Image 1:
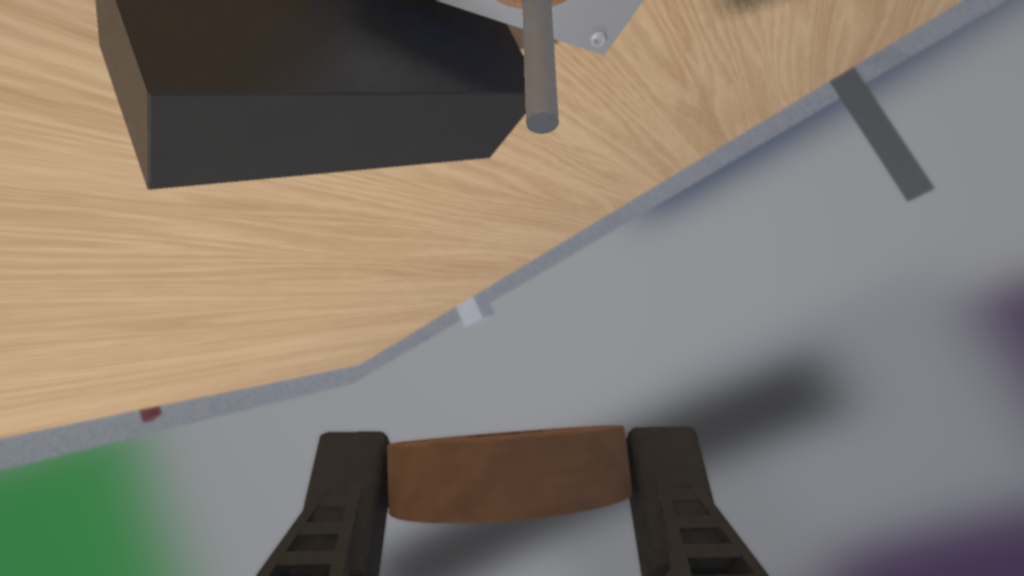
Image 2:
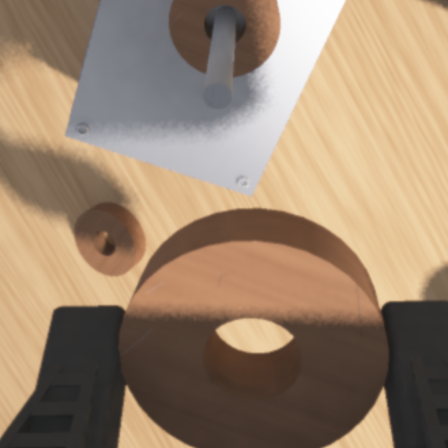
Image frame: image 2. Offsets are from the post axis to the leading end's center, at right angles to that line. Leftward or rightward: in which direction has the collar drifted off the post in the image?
Rightward
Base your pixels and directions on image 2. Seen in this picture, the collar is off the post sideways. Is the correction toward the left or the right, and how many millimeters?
Toward the left, 9 mm
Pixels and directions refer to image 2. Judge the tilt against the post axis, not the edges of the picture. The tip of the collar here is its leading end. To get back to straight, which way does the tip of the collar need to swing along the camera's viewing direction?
Toward the camera
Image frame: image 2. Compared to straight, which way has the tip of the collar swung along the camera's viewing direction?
Away from the camera
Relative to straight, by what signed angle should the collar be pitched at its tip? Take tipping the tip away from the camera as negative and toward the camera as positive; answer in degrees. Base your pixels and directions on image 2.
+9°
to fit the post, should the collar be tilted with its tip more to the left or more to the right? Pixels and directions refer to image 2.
left
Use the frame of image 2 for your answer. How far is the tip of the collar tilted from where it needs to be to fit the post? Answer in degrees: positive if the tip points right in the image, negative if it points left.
+4°
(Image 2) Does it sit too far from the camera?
Yes.
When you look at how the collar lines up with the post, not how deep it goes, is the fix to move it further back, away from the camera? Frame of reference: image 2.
No
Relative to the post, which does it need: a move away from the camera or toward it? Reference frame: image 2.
toward
